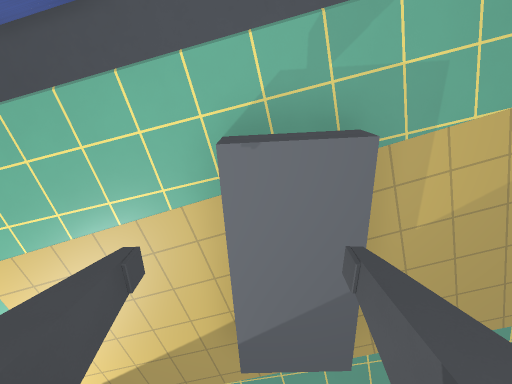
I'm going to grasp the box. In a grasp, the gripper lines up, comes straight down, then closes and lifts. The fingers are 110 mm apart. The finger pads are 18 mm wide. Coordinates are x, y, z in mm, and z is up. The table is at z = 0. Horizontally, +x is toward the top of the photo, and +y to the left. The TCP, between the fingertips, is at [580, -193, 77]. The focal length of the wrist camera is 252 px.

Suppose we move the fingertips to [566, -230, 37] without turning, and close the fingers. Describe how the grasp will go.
The fingers miss it, and close on air.

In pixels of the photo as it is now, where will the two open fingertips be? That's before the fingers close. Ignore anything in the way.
[221, 241] and [376, 241]

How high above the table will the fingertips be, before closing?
37 mm

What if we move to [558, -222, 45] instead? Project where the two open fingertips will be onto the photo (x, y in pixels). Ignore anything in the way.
[209, 258] and [367, 258]

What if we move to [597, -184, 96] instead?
[99, 253] and [341, 253]
